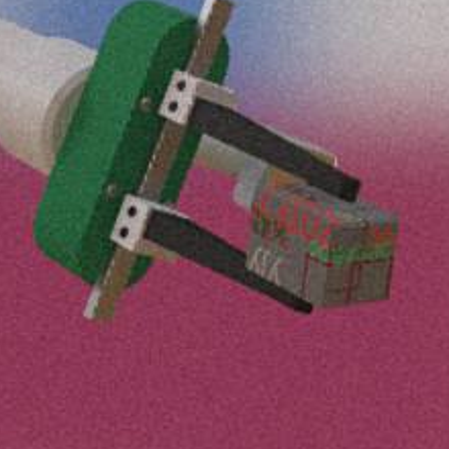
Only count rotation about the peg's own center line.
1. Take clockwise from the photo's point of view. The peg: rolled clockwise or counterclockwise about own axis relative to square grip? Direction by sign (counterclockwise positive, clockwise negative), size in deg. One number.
18
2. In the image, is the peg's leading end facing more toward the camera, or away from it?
Toward
